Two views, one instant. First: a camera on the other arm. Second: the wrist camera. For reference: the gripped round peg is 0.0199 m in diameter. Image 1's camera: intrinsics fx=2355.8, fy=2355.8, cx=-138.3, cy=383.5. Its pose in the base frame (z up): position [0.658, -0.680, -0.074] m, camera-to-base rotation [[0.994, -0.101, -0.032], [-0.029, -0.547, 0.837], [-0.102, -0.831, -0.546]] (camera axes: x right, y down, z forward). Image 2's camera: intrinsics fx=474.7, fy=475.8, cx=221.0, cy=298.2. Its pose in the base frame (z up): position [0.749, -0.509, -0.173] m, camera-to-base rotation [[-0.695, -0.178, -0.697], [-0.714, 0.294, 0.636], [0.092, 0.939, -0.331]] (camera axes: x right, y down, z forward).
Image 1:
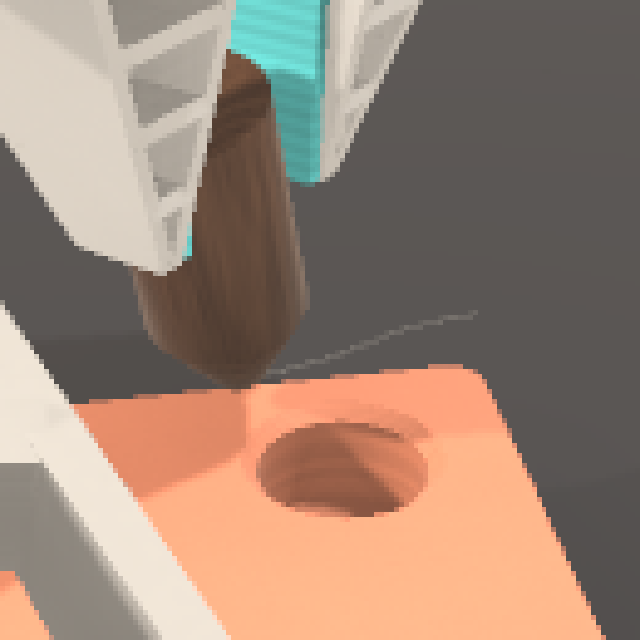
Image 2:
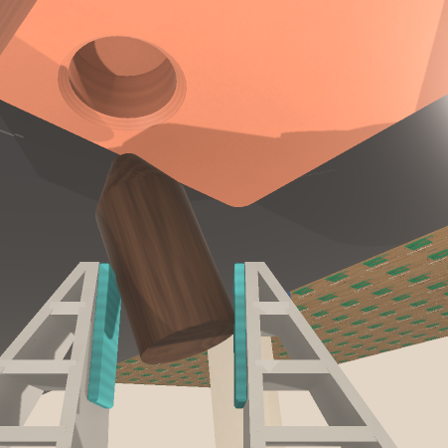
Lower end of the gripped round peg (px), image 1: (240, 371)
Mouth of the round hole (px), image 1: (342, 457)
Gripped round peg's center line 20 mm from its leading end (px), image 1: (214, 257)
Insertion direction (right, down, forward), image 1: [0.10, 0.83, 0.55]
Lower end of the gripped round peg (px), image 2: (125, 163)
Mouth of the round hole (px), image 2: (123, 88)
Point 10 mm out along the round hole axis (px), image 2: (125, 131)
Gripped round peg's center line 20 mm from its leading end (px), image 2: (153, 238)
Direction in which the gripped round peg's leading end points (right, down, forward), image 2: [-0.35, -0.87, 0.33]
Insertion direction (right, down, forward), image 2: [-0.09, -0.94, 0.33]
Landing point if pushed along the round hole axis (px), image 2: (125, 145)
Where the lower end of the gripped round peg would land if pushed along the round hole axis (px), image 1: (240, 402)

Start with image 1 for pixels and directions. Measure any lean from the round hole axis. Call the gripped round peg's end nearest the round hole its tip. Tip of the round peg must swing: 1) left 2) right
1

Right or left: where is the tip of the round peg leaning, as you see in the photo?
right

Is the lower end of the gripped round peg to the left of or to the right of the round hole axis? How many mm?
12.3 mm left

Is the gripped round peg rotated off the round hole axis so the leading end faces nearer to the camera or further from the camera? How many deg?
14° further

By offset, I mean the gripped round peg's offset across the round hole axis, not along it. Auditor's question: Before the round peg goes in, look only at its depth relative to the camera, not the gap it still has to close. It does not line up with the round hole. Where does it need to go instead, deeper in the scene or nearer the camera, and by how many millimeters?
Nearer the camera, 11.9 mm

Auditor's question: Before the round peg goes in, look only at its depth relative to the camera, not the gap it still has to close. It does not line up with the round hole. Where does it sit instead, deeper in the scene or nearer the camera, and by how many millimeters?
Deeper in the scene, 11.9 mm
